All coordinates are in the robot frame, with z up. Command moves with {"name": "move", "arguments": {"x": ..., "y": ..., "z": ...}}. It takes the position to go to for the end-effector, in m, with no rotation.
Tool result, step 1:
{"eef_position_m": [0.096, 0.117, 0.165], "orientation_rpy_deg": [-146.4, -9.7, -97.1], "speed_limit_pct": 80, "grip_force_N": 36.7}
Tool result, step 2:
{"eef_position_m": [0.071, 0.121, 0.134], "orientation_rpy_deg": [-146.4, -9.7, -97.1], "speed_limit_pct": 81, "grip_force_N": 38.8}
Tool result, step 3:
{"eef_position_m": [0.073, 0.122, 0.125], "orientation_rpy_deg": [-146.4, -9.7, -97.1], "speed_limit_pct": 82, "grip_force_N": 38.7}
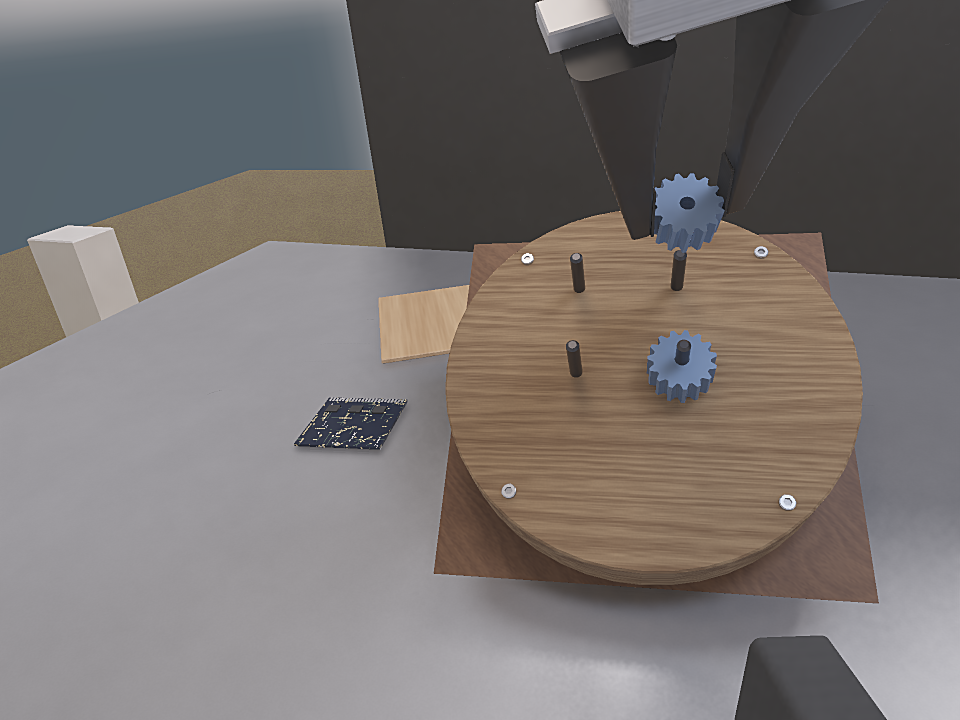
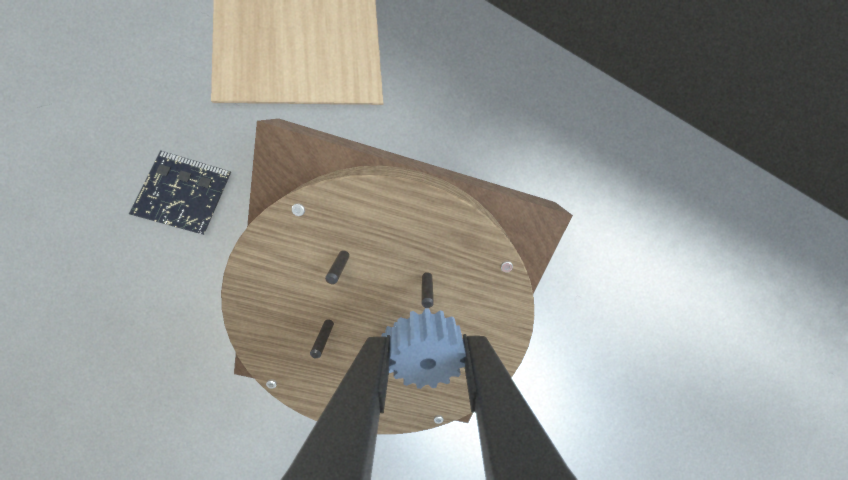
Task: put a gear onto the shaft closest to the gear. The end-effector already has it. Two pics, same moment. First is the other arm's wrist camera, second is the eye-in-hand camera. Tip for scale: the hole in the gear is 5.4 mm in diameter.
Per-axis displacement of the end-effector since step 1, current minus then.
[-0.023, 0.005, -0.040]
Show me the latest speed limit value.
82%
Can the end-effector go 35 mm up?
{"name": "move", "arguments": {"x": 0.073, "y": 0.122, "z": 0.160}}
